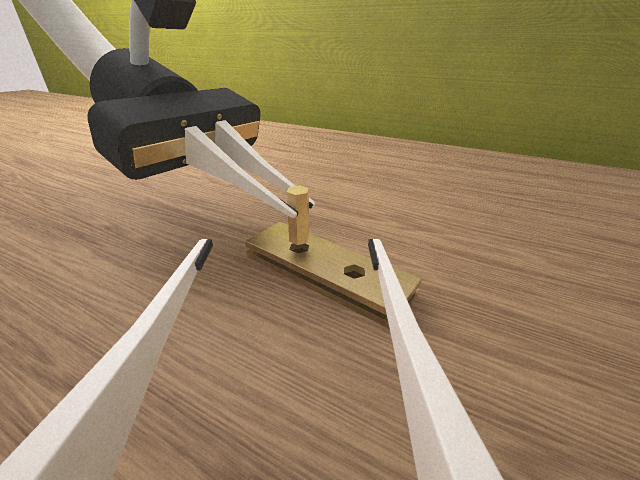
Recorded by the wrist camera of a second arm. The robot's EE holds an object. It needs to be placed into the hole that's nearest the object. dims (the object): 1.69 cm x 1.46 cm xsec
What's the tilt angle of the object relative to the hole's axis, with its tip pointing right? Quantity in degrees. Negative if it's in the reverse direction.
0.2
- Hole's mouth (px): (299, 247)
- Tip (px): (299, 239)
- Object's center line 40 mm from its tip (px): (297, 192)
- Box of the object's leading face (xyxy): [289, 234, 309, 244]
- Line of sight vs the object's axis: 57.9°
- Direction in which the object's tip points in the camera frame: [-0.01, 0.85, 0.53]
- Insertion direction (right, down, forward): [-0.01, 0.85, 0.53]
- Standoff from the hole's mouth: 7.8 mm
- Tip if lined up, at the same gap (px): (299, 239)
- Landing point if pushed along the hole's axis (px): (299, 247)
